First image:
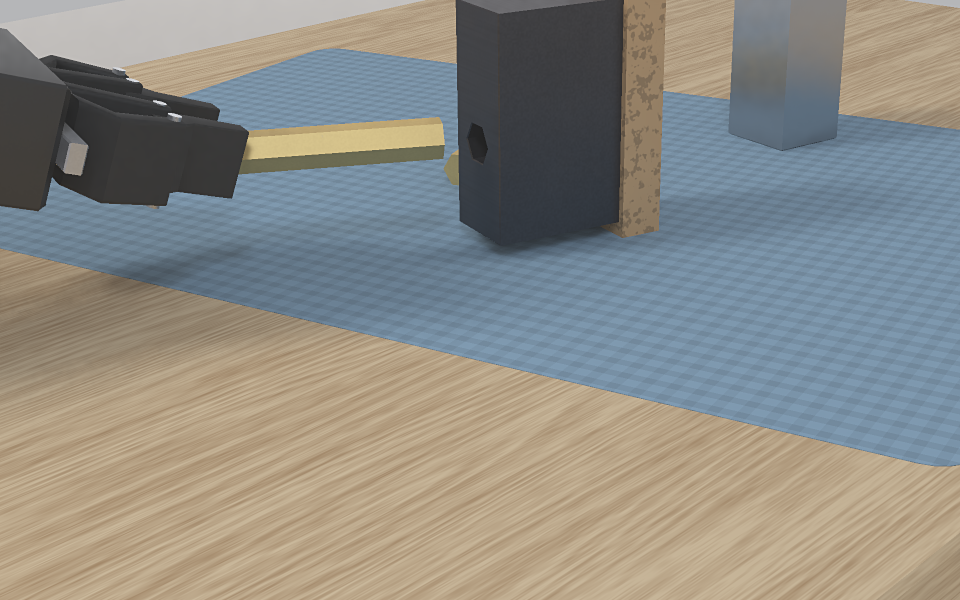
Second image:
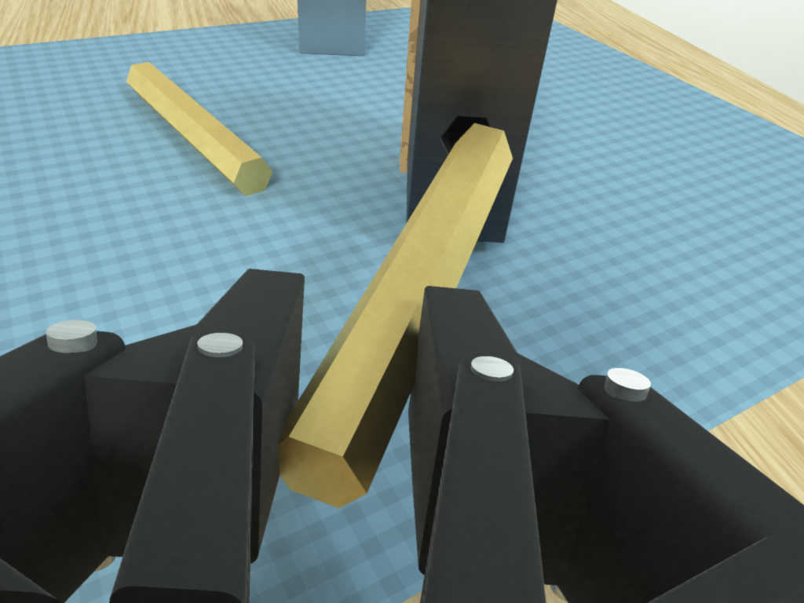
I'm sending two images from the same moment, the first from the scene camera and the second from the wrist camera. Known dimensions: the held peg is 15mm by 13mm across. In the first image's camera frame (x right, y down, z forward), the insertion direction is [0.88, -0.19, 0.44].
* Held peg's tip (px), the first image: (441, 137)
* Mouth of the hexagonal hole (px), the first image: (477, 143)
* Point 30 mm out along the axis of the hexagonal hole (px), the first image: (401, 156)
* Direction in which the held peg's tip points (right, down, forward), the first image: [0.98, -0.09, 0.16]
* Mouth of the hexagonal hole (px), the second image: (468, 140)
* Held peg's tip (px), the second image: (483, 150)
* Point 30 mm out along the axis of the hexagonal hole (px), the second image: (477, 197)
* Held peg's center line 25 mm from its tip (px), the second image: (458, 199)
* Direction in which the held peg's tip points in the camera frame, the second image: [0.32, -0.61, 0.72]
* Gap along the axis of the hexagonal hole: 15 mm
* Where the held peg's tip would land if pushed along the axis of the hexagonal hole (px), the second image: (478, 124)
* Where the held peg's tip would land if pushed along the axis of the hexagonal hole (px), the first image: (479, 131)
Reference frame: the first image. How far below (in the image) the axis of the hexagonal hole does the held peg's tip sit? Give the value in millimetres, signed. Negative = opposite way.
-4
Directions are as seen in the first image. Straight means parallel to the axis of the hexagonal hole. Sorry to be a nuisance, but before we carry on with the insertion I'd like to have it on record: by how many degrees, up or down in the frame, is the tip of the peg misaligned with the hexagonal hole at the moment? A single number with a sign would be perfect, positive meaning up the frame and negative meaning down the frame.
-5°
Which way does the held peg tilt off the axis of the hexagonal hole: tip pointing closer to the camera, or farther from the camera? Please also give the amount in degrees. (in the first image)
17° closer
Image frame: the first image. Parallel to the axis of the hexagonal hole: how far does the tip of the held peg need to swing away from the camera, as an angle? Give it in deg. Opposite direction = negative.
17
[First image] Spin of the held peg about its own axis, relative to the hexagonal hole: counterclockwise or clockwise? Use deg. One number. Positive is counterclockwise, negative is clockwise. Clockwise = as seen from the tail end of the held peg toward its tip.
-3
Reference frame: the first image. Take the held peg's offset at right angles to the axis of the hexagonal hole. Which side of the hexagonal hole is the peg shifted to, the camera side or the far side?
The camera side, 4 mm.
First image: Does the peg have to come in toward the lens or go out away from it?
out
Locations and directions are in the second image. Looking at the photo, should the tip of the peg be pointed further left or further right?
It should be pointed further left.
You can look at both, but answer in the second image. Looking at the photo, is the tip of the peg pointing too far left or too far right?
It's pointing too far right.
